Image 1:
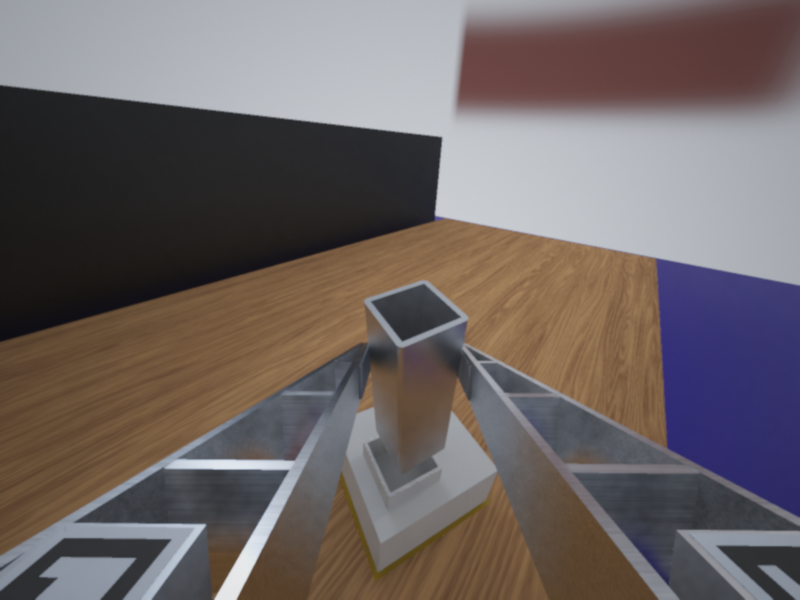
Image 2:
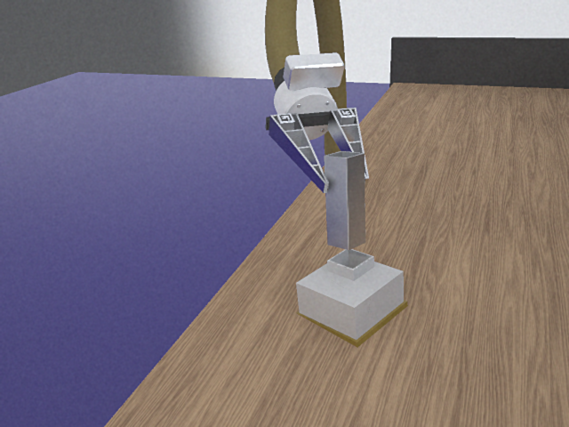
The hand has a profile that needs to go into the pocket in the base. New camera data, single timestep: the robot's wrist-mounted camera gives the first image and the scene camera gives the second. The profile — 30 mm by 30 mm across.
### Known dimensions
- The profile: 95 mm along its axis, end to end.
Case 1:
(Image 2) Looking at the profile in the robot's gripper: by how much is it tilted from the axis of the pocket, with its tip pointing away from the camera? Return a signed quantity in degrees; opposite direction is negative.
-8
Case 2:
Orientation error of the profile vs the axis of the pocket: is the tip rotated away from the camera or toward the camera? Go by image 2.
Toward
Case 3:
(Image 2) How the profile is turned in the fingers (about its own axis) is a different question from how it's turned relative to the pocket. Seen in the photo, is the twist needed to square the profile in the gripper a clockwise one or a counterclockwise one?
It's a clockwise twist.
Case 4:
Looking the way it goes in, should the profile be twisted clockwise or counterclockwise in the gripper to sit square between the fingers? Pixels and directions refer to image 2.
It should be twisted clockwise in the gripper.
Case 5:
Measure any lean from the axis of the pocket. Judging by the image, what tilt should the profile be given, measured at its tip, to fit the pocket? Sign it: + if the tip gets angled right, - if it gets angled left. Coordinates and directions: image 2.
2°
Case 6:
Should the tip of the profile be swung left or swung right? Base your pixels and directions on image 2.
It should be swung right.
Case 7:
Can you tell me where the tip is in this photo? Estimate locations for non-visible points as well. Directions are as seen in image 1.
(409, 437)
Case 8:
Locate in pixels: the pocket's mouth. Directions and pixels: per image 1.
(401, 454)
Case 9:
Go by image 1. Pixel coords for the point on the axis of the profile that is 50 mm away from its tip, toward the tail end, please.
(411, 382)
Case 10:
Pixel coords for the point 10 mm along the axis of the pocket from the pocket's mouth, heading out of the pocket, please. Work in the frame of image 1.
(403, 444)
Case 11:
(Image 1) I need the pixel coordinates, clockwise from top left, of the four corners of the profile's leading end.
(374, 427), (418, 404), (446, 447), (399, 476)
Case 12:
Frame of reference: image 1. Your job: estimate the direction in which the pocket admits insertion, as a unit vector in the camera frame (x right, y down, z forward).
[-0.08, 0.87, 0.49]
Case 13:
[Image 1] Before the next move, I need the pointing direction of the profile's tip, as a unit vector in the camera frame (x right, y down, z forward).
[0.00, 0.81, 0.59]
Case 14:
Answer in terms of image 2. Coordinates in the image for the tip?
(346, 243)
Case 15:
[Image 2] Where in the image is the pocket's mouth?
(350, 258)
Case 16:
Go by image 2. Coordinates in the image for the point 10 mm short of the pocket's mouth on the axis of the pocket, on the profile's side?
(349, 250)
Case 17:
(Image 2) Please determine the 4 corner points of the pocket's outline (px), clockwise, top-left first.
(329, 260), (348, 248), (371, 256), (353, 268)
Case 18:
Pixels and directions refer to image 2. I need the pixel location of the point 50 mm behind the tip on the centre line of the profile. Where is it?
(345, 197)
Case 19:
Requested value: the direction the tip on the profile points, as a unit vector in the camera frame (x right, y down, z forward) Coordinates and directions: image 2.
[0.06, 0.96, 0.28]
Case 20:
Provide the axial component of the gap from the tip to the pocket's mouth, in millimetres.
18.3 mm
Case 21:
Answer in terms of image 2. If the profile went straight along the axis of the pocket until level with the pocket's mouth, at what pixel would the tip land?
(347, 258)
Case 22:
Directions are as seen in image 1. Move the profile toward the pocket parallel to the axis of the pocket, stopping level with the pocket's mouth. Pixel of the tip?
(406, 455)
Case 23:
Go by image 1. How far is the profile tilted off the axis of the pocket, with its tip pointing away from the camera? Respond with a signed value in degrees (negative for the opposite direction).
7
